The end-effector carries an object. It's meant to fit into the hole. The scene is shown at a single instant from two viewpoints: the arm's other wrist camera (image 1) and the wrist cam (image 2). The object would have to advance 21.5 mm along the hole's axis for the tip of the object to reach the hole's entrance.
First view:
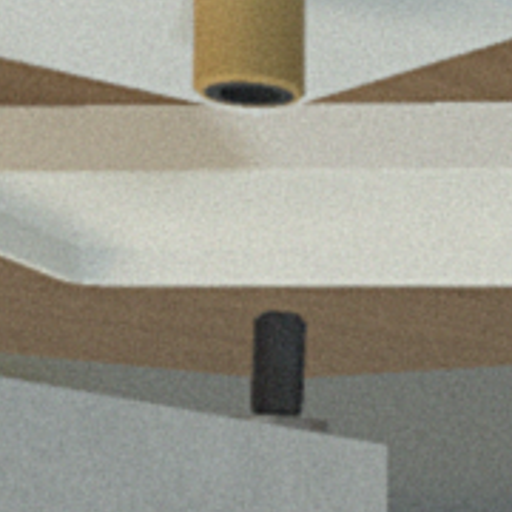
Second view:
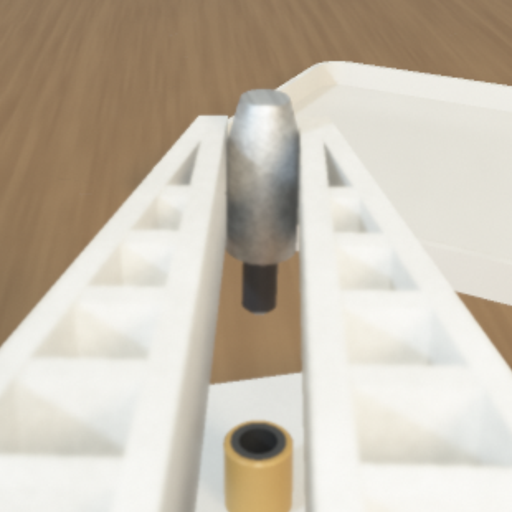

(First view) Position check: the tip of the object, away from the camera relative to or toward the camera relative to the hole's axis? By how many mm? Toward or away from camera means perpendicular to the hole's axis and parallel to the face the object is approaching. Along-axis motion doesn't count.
Away, 3.9 mm
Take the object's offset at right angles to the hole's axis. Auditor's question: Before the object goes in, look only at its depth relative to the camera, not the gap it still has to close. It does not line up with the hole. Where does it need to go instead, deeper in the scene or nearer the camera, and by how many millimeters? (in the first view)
Nearer the camera, 3.9 mm
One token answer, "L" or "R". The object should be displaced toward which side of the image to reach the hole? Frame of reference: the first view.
L
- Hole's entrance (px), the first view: (249, 94)
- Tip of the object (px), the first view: (280, 313)
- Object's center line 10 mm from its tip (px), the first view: (276, 409)
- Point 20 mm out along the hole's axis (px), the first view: (248, 292)
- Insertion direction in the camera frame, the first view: [0.01, -1.00, -0.01]
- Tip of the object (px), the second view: (258, 307)
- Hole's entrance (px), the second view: (258, 441)
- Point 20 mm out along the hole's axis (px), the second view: (258, 334)
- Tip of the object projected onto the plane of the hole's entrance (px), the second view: (259, 420)
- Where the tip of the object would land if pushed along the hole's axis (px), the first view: (281, 106)
